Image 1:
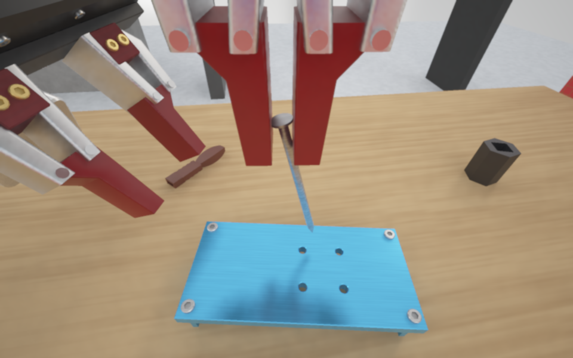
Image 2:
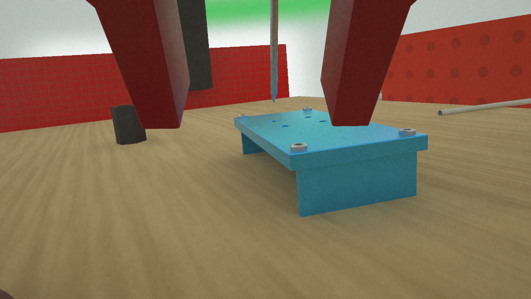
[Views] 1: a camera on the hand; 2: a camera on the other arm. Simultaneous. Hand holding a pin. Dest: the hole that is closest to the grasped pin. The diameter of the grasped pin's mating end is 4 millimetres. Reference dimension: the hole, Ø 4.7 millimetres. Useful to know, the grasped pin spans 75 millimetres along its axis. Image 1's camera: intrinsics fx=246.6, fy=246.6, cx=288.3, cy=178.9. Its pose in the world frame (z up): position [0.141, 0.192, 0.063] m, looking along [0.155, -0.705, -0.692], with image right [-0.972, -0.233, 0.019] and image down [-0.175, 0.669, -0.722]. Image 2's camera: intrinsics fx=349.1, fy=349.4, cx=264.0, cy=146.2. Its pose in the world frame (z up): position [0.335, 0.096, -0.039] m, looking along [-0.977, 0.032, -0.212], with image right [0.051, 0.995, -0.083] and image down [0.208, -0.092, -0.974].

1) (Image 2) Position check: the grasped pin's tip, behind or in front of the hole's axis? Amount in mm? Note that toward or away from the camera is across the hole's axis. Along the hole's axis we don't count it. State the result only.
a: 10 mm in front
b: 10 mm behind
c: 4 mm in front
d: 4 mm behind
d
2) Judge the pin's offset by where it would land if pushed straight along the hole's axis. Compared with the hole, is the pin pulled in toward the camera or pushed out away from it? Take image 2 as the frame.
Pushed out
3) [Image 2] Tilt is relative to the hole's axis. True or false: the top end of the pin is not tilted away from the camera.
True
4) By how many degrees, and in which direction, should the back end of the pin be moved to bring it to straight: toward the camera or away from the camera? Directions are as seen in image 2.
13°, away from the camera
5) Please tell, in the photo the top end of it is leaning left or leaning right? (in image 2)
right
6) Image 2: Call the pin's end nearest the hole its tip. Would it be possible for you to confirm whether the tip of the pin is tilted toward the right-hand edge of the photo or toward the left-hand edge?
It is tilted toward the left-hand edge.
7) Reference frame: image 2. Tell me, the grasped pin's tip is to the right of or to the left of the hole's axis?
left
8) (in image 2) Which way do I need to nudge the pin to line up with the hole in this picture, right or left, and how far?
Right, 5 mm
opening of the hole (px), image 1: (302, 249)
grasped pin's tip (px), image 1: (312, 232)
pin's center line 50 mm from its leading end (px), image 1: (294, 168)
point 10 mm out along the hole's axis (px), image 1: (303, 240)
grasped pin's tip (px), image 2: (273, 102)
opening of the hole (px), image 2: (285, 125)
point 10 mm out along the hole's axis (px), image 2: (283, 107)
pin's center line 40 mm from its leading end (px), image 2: (274, 25)
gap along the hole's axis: 13 mm
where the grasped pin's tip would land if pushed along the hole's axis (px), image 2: (275, 125)
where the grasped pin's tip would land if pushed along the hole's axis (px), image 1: (310, 244)
